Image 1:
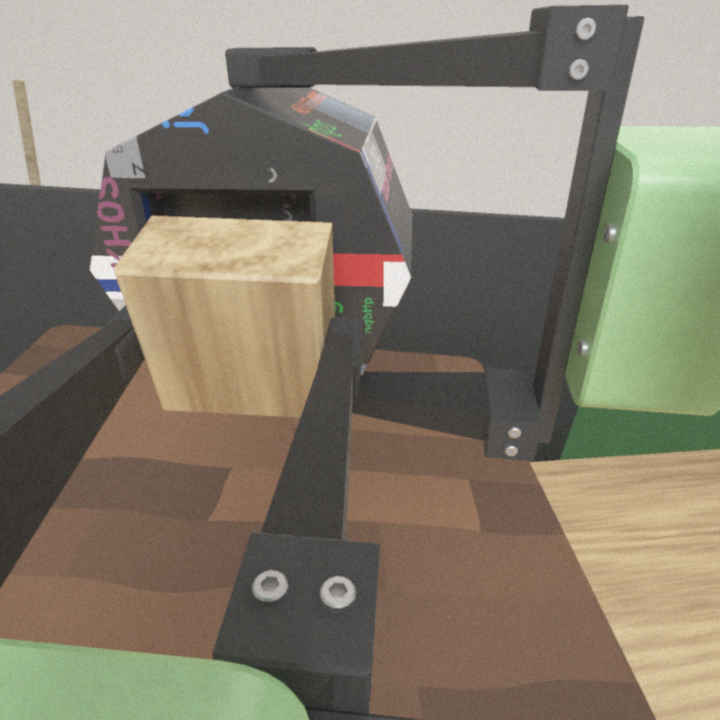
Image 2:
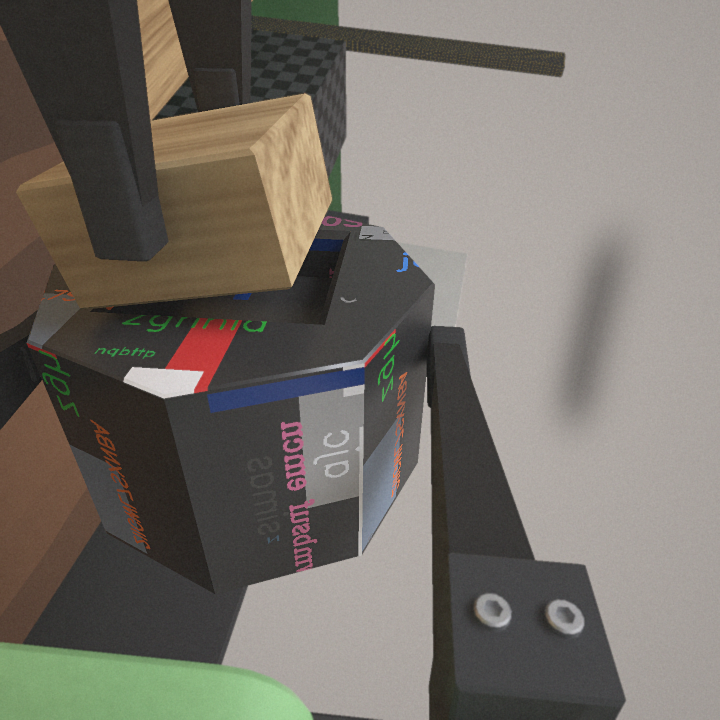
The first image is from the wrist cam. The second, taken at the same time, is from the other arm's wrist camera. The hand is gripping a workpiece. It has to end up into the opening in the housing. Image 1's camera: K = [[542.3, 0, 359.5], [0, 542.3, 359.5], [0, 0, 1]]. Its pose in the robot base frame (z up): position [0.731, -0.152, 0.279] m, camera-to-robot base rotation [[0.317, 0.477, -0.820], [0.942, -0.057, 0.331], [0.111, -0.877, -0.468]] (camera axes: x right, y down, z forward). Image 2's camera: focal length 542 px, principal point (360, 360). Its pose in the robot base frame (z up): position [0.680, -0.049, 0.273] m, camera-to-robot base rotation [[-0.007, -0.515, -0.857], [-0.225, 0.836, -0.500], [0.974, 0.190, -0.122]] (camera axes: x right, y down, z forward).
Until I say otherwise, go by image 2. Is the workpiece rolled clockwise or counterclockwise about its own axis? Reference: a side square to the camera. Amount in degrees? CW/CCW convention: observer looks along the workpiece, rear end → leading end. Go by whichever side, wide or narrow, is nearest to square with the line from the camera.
Clockwise, 26.6°
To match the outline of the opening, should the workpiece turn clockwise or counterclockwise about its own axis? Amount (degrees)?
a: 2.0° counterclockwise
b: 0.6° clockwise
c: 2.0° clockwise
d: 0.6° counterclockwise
a
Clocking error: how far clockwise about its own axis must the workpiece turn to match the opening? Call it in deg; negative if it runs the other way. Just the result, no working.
-2.0
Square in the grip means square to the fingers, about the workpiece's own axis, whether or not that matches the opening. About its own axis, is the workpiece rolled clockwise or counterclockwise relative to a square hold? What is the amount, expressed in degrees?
Clockwise, 0.1°
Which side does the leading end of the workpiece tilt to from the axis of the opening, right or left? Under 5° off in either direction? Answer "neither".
Right
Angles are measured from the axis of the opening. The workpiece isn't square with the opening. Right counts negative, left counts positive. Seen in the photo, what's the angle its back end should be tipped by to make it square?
-10.2°
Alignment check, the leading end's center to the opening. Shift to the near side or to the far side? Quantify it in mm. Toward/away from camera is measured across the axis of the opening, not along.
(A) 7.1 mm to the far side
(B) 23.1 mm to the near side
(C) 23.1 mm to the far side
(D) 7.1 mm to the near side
A
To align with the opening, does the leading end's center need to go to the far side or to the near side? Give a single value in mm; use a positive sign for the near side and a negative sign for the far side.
-7.1
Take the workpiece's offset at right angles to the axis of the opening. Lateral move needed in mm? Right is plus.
3.8 mm
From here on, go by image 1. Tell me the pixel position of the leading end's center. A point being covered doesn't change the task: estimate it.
(253, 292)
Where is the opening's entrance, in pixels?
(233, 277)
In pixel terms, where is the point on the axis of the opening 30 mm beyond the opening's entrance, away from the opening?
(199, 324)
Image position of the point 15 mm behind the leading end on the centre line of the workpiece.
(241, 324)
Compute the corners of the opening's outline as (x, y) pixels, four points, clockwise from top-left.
(137, 195), (308, 197), (317, 349), (171, 344)
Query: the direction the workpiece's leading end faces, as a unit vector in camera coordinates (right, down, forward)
[0.07, -0.67, 0.74]
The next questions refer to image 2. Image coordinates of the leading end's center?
(220, 251)
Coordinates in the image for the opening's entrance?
(238, 265)
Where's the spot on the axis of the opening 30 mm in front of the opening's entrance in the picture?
(222, 144)
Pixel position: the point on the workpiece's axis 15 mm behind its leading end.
(199, 189)
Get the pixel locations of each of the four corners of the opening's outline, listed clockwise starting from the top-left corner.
(181, 226), (343, 233), (317, 319), (102, 307)
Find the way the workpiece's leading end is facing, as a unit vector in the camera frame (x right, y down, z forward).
[0.18, 0.80, 0.57]
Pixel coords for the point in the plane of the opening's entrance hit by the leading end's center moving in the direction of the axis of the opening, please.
(225, 279)
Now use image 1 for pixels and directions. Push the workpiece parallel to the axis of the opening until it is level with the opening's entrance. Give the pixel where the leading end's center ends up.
(259, 281)
